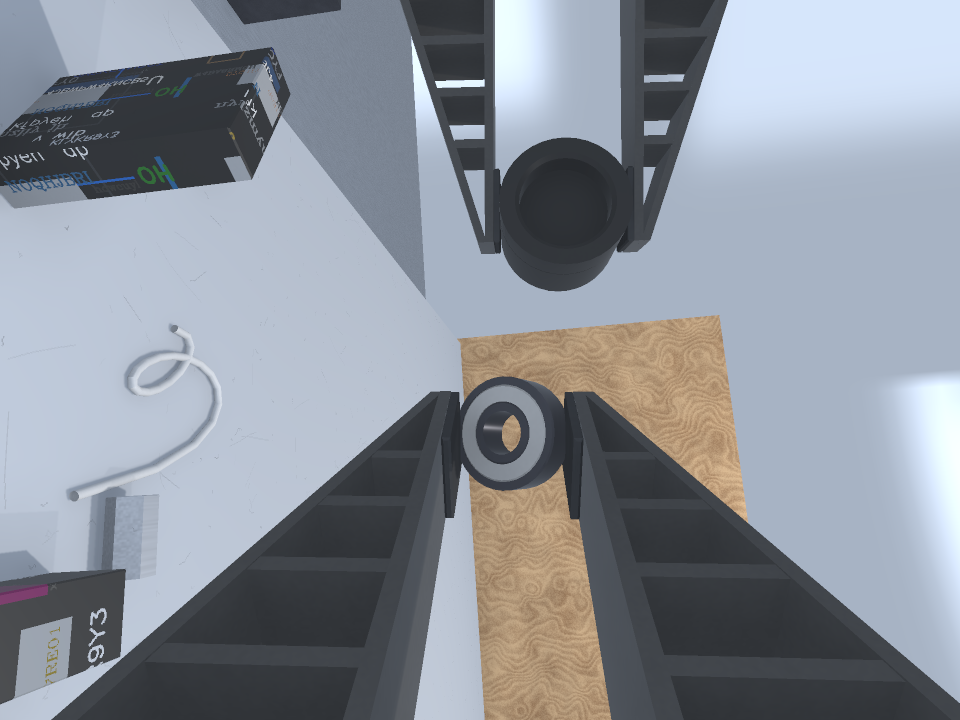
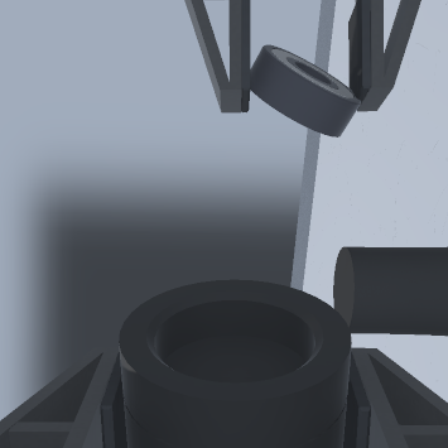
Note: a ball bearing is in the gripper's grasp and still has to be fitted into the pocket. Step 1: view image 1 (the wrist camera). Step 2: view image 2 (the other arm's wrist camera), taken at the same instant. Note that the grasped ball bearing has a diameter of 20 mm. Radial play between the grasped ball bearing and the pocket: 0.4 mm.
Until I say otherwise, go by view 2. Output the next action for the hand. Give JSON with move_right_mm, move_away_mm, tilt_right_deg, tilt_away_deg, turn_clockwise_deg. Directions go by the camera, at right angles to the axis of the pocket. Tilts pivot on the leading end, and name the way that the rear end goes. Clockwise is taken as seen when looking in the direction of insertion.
{"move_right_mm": -8.1, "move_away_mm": -52.5, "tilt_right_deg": -29, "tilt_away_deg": -1, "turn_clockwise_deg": 0}
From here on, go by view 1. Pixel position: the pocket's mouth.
[565, 199]
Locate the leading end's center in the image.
[519, 433]
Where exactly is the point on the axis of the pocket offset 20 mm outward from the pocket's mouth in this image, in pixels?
[575, 156]
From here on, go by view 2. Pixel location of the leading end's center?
[293, 106]
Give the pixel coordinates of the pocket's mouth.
[234, 332]
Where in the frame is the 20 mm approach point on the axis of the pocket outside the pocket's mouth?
[234, 184]
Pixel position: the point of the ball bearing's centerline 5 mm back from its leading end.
[307, 82]
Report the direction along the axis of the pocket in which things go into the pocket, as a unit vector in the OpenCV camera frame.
[0.02, 0.89, 0.46]
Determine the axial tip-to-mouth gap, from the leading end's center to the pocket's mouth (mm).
15.9 mm
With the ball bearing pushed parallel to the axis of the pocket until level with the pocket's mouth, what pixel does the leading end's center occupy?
[290, 190]
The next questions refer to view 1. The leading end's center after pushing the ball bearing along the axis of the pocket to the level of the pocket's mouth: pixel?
[518, 435]
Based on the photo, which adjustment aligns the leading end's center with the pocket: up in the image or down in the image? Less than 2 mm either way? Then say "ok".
up
